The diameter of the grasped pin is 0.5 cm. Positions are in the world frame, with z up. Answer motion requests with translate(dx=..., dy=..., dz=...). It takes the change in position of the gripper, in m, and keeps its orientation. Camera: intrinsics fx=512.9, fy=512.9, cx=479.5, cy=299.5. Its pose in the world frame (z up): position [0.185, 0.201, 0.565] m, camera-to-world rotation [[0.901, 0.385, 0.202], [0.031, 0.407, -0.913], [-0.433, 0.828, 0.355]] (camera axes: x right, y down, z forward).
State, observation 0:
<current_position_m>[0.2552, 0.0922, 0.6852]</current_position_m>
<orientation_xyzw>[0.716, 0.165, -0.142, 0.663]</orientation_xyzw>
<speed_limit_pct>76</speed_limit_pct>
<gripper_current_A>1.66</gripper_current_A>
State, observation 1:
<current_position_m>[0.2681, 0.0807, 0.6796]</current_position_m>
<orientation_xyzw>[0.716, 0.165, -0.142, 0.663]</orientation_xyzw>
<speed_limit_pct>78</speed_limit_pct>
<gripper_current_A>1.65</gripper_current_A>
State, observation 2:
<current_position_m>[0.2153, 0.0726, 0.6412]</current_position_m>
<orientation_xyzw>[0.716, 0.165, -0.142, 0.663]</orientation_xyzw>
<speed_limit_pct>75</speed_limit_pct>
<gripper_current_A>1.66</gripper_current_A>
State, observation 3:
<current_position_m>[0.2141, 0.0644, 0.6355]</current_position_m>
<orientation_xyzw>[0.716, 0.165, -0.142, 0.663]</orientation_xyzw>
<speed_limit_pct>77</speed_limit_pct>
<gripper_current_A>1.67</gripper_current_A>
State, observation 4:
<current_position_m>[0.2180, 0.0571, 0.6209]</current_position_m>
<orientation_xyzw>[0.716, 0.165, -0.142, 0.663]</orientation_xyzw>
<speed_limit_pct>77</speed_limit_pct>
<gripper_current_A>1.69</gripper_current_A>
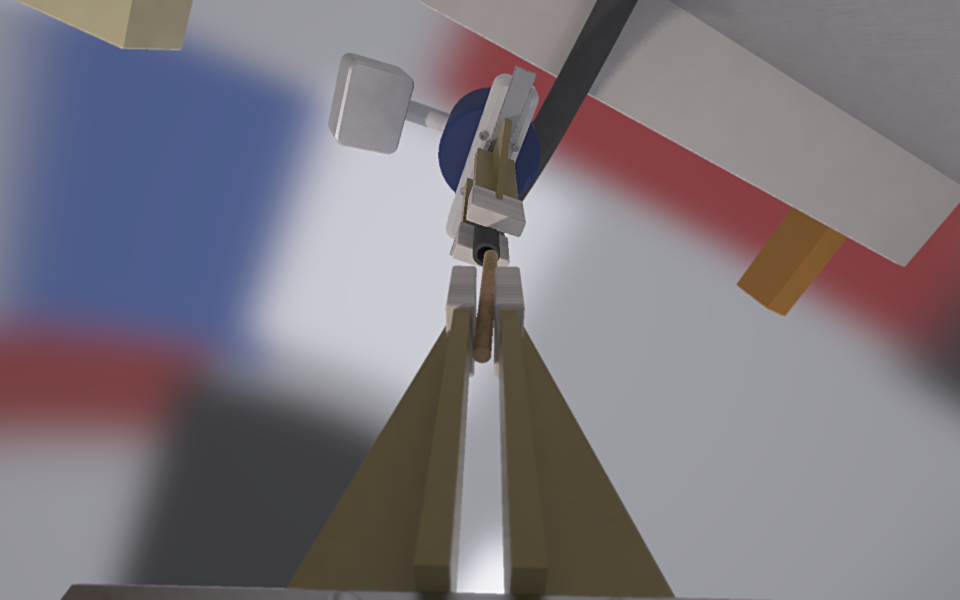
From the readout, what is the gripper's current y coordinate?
0.0571
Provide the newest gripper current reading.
1.69 A
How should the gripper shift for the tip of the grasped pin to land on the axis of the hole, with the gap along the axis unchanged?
translate(dx=-0.0004, dy=-0.0004, dz=0.0033)
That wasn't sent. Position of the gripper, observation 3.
[0.2141, 0.0644, 0.6355]
